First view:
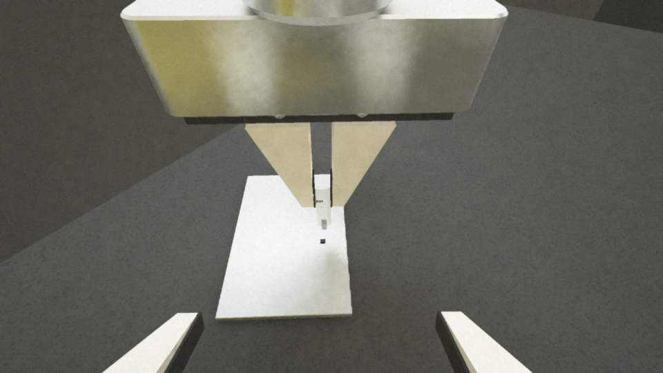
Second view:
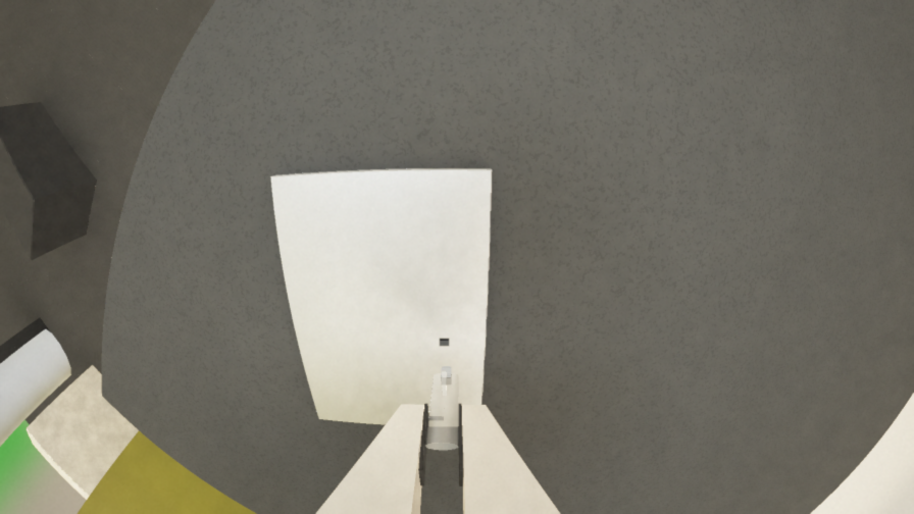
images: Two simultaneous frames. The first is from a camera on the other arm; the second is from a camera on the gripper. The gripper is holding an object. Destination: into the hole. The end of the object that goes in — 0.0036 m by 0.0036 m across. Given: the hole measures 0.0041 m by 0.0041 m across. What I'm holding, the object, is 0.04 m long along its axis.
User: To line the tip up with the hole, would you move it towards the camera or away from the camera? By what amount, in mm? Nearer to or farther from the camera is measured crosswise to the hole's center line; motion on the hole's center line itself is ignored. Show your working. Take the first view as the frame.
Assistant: The first view: tip at (324, 229), hole at (322, 241)
The second view: tip at (446, 367), hole at (444, 342)
Let g be the gap along the axis, d the offset away from the first view's camera, and s the offset to the right in the first view
s ≈ 1.3 mm
In the first view it looks 8.1 mm out along the axis: 0.53 g + 0.85 d - 0.01 s = 8.1
In the second view it looks 9.5 mm out along the axis: 0.55 g - 0.83 d - 0.04 s = 9.5
Solving: g = 16.4 mm, d = -0.7 mm
So: Away, 0.7 mm
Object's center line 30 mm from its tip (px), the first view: (322, 199)
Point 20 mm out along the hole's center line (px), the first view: (322, 225)
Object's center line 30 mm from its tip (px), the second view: (443, 422)
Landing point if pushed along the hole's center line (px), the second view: (447, 343)
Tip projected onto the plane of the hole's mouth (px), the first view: (324, 241)

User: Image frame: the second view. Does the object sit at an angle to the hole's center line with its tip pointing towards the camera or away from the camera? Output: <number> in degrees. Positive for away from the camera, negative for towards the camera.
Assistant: 3

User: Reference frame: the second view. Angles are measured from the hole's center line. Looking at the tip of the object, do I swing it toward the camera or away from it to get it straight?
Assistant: Toward

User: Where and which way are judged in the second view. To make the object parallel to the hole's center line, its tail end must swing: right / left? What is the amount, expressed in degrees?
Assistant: Right, 1°
